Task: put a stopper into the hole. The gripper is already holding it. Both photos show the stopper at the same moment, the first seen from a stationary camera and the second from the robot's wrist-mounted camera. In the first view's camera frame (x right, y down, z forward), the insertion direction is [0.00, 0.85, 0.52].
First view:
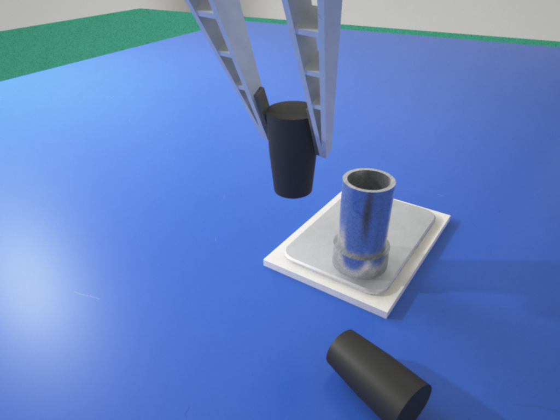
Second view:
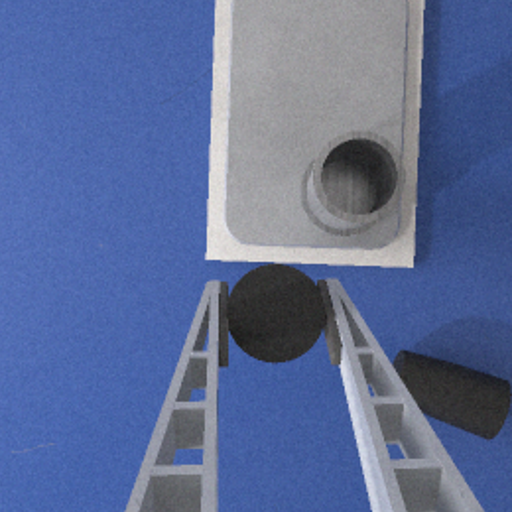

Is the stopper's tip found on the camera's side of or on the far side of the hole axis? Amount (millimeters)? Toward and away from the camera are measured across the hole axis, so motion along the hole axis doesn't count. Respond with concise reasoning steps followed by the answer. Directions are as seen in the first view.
Tip at (293, 188), hole at (369, 179)
Gap along the axis ≈ 3.6 mm
Pushed straight in, it lands at (293, 196)
Its miss has a component of 21.2 px towards the camera
Scale that way ≈ 1.09 px/mm
Offset = 21.2 / 1.09 = 19.4 mm
Answer: Camera's side, 19.4 mm
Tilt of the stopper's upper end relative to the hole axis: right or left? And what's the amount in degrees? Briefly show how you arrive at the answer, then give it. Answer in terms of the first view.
Tip at (293, 188)
30 mm back along its center line: (292, 120)
If it were straight, that would be at (294, 119)
The difference has a component of 1.1 px left
At about 2.61 px/mm, that's 1.1 / 2.61 = 0.4 mm
Its upper end leans asin(0.4 / 30) = 1° that way, so its tip points right
Answer: Left, 1°
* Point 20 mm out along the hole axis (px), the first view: (373, 138)
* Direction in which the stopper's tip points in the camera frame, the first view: [0.02, 0.84, 0.55]
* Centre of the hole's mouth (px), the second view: (359, 176)
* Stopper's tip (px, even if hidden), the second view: (275, 298)
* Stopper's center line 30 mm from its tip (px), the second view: (275, 311)
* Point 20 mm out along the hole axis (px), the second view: (370, 165)
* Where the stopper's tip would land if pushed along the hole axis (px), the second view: (275, 297)
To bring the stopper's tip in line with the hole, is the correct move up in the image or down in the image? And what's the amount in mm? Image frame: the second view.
Up, 31.0 mm
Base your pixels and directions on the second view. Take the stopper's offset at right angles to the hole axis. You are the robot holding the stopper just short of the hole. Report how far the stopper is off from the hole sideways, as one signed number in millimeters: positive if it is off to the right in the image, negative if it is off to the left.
-21.4 mm
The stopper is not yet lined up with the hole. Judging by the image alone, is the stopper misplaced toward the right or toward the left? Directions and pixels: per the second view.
Toward the left
